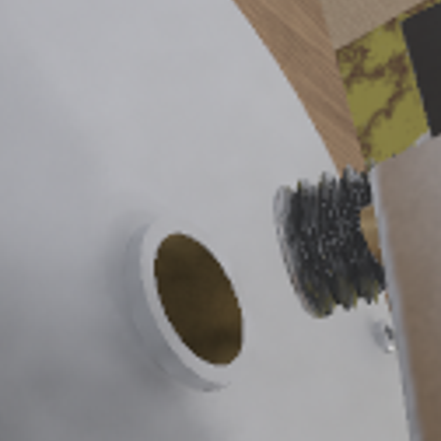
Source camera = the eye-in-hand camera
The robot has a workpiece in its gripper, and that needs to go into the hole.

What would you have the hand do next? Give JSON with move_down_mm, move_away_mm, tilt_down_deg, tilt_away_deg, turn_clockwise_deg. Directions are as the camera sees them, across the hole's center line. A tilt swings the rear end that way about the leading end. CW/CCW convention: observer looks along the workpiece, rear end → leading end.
{"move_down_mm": 0.4, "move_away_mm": 2.3, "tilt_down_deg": -9, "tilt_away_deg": -13, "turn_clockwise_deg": 0}
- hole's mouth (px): [201, 298]
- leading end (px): [295, 253]
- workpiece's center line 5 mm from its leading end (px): [336, 241]
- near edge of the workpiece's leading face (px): [283, 261]
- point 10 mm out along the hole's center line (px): [266, 269]
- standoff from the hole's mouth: 15 mm
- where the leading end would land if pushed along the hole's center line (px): [191, 299]
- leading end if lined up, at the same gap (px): [304, 252]
